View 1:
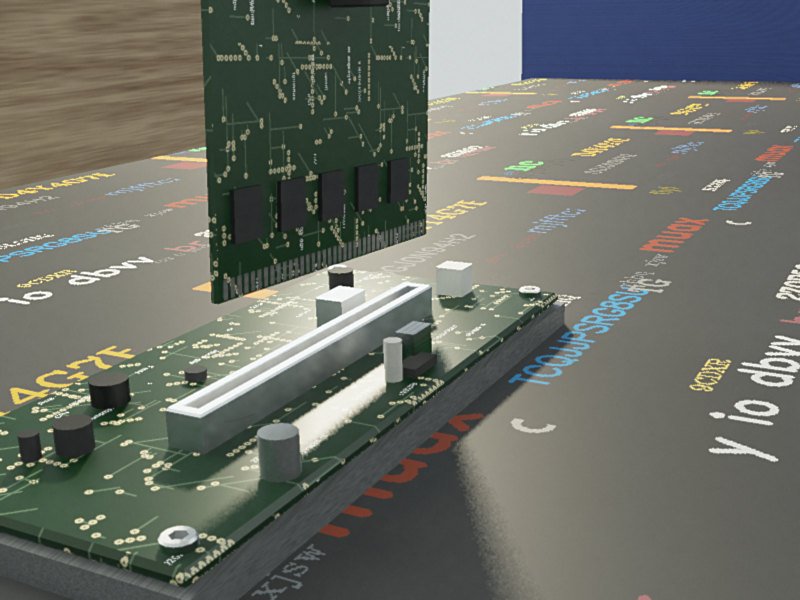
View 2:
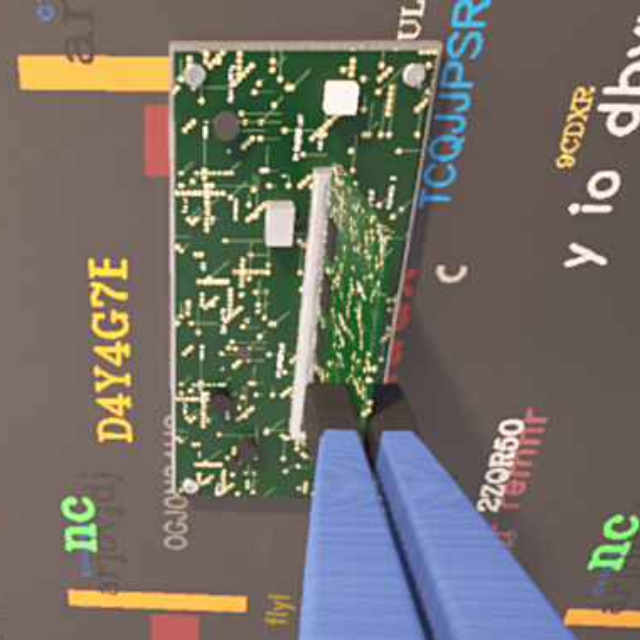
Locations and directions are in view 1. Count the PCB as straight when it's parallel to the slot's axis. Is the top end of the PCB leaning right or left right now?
Right
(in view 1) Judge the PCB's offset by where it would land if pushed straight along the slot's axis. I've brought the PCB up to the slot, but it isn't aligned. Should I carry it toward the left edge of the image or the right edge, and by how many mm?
The left edge, 3.8 mm
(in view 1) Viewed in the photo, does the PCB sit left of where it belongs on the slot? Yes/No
No
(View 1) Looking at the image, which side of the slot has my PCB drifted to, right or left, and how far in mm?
Right, 3.8 mm
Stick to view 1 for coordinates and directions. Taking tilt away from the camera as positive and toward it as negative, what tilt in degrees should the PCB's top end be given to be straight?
-3°
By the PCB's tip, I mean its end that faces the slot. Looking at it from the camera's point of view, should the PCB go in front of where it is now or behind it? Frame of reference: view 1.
front
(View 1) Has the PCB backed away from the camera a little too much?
Yes
